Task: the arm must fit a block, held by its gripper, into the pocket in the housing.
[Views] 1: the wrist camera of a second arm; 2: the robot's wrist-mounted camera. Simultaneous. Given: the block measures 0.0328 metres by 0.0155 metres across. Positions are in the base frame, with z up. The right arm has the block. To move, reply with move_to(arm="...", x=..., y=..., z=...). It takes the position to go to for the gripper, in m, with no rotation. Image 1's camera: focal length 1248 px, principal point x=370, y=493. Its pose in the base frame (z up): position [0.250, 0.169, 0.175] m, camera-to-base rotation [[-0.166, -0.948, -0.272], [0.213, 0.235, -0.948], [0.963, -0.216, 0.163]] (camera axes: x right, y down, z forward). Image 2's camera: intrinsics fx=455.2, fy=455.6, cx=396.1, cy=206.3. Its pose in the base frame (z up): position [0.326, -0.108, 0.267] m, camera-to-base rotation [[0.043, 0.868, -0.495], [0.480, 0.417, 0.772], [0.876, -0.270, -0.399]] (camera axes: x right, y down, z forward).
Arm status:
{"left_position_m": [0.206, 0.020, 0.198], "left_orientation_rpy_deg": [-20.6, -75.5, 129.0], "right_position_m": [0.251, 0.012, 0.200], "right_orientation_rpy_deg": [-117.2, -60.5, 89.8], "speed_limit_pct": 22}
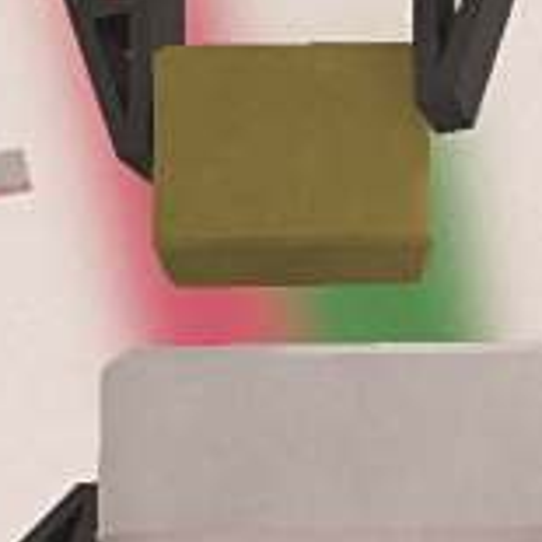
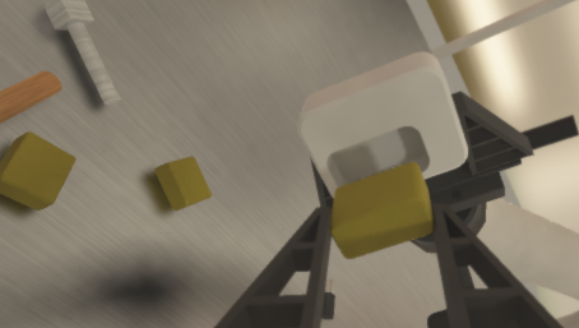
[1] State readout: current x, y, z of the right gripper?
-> [0.251, 0.012, 0.200]
